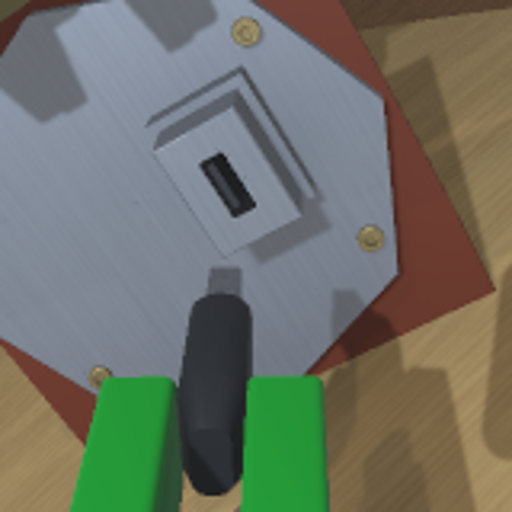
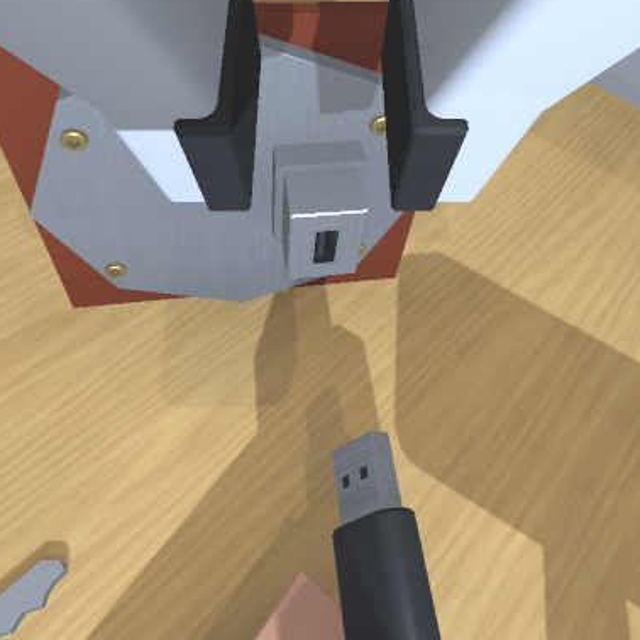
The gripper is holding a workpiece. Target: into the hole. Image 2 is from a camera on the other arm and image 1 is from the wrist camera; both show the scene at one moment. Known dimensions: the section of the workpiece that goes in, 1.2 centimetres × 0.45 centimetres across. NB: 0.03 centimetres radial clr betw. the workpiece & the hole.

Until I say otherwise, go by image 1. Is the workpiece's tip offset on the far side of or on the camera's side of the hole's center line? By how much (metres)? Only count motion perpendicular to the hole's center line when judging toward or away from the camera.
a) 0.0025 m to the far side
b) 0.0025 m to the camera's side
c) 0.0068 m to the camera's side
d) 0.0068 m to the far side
a
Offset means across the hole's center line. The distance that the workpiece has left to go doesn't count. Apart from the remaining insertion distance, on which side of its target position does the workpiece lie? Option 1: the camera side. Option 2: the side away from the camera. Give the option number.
2
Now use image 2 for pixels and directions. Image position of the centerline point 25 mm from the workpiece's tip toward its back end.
(388, 621)
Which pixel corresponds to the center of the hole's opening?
(325, 247)
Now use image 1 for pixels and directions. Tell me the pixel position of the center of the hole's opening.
(228, 185)
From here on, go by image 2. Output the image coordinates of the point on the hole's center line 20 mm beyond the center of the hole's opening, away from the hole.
(340, 328)
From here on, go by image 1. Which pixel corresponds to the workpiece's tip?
(226, 302)
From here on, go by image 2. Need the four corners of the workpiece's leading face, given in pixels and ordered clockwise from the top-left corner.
(330, 452), (369, 430), (388, 432), (349, 453)
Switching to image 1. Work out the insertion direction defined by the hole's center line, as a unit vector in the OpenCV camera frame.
[0.00, -0.61, 0.79]
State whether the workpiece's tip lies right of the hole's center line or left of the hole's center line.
right
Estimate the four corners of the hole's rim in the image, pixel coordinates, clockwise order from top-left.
(197, 164), (222, 150), (257, 206), (233, 219)
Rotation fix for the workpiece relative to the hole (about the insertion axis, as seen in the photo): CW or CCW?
CCW
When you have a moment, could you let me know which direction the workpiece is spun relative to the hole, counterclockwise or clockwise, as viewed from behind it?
Clockwise
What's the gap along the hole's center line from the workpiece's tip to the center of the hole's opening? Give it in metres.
0.0406 m
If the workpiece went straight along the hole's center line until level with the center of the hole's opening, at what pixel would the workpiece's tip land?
(238, 199)
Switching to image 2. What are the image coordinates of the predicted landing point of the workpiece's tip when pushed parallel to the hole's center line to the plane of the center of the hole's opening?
(325, 255)
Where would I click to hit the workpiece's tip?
(359, 442)
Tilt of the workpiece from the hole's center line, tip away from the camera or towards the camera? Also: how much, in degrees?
towards, 1°
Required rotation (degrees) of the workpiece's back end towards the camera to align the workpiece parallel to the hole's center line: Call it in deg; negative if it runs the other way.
+1
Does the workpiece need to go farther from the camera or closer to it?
Closer to the camera, by 3.3 mm.
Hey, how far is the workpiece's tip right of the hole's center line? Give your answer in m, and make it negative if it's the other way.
-0.0004
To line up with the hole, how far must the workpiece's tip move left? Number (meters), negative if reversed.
-0.0004
